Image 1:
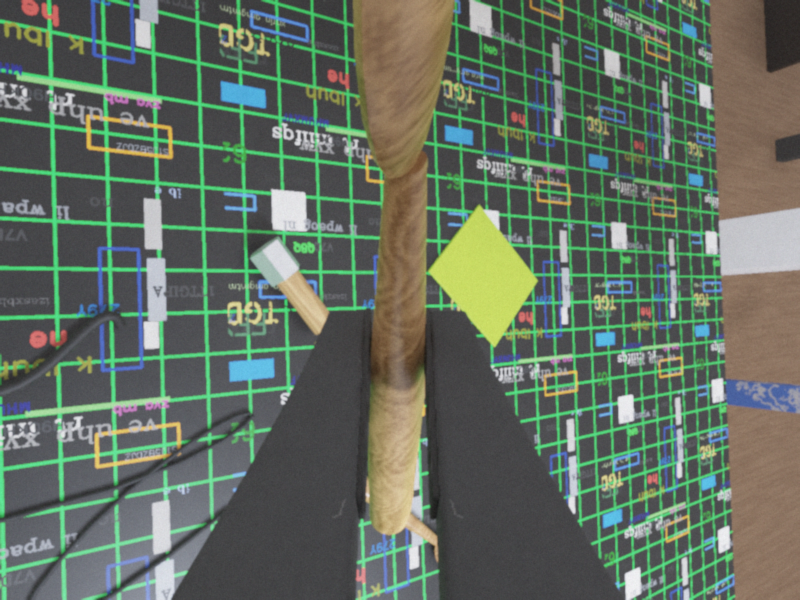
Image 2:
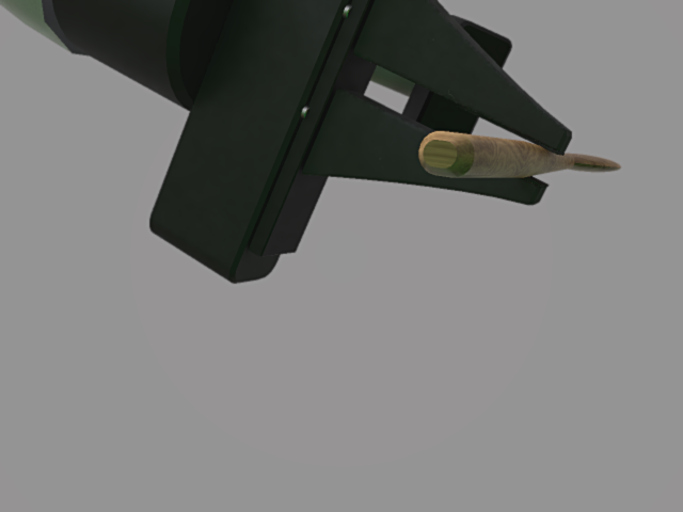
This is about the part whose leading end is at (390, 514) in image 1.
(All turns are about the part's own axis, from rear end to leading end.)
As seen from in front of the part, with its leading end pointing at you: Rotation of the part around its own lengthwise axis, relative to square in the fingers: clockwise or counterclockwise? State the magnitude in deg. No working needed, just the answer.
Counterclockwise, 18°

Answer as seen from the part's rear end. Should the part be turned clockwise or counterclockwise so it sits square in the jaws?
Counterclockwise
